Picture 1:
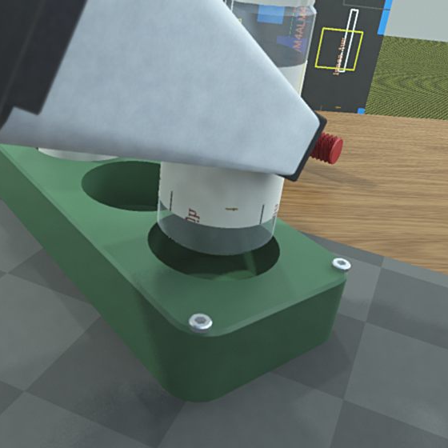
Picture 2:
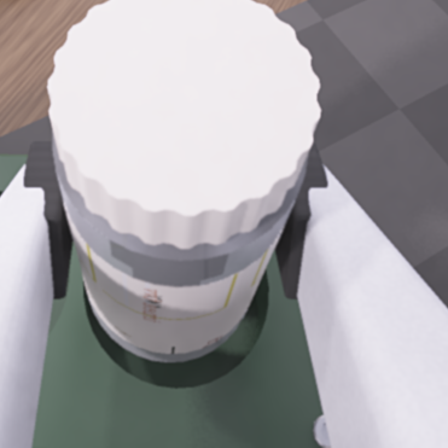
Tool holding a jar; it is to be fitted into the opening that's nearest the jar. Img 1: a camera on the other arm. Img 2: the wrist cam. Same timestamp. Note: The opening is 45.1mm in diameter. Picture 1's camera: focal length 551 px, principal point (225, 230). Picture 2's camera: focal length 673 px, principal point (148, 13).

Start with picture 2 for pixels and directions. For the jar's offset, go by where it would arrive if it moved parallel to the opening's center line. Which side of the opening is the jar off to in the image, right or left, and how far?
Left, 2 mm
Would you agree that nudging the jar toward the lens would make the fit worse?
No
